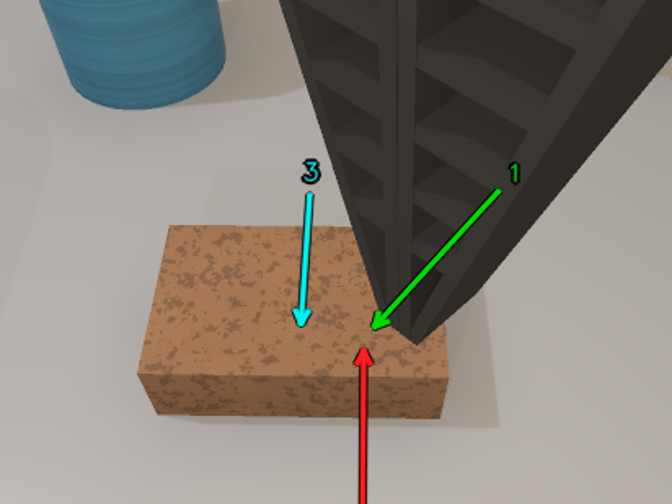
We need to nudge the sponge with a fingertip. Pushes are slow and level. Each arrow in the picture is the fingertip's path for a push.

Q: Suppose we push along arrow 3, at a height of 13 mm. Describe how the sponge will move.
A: It slides along with almost no turn.
